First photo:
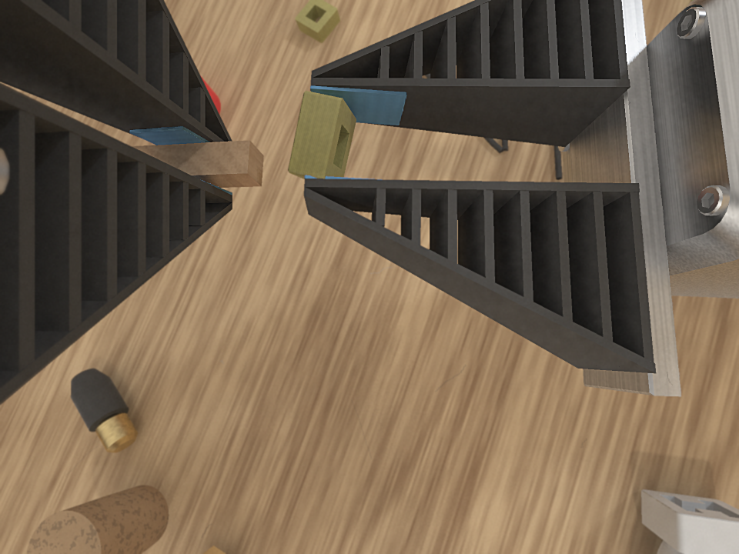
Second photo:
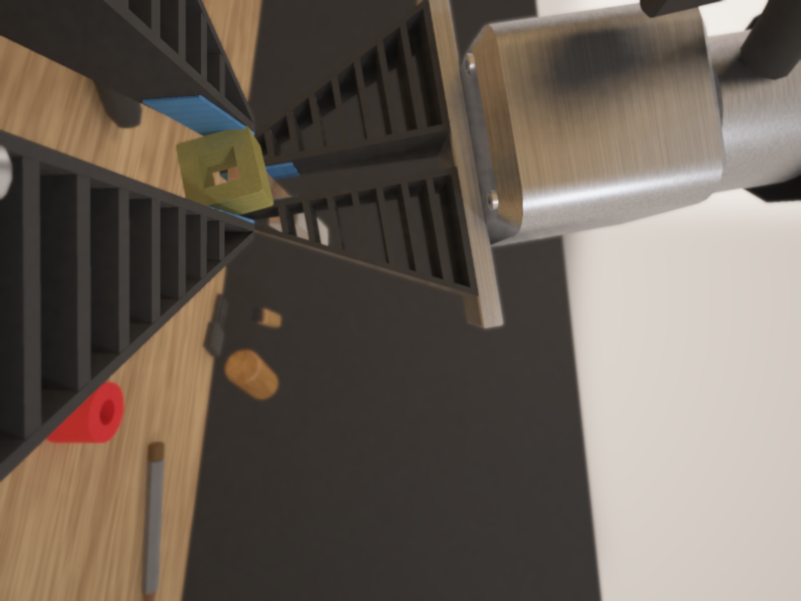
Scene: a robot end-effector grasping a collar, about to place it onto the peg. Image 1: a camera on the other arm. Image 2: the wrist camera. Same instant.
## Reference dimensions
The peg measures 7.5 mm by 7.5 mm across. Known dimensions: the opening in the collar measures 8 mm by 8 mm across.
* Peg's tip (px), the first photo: x=256, y=164
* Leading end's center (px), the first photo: x=307, y=140
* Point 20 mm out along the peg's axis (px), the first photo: x=344, y=160
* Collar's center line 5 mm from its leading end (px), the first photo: x=329, y=145
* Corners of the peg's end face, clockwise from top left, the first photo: x=250, y=140, x=263, y=155, x=261, y=186, x=247, y=173
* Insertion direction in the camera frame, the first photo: [-0.99, 0.00, 0.16]
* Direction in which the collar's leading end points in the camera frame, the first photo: [-0.96, -0.25, 0.12]
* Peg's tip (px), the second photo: x=242, y=177
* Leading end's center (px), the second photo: x=232, y=183
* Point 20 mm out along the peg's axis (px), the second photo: x=213, y=154
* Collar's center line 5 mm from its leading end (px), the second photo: x=223, y=173
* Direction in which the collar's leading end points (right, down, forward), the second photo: [0.04, 0.21, 0.98]
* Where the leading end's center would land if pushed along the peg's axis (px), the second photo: x=248, y=194
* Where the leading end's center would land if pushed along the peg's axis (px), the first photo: x=254, y=142
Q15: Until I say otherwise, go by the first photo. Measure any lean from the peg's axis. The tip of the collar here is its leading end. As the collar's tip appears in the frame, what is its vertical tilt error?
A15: Tip tilted up
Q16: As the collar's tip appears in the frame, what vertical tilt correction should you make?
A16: Tip tilted down
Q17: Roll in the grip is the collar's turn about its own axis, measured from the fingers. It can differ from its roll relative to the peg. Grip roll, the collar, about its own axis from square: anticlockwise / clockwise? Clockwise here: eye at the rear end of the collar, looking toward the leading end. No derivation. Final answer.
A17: Anticlockwise
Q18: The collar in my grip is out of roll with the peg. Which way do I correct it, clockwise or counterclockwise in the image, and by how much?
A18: Clockwise, by 15.2°.
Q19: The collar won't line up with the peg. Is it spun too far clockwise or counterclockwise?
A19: It's spun 15.2° too far counterclockwise.
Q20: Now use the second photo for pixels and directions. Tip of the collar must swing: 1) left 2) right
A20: 1
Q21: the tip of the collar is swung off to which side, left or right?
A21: right
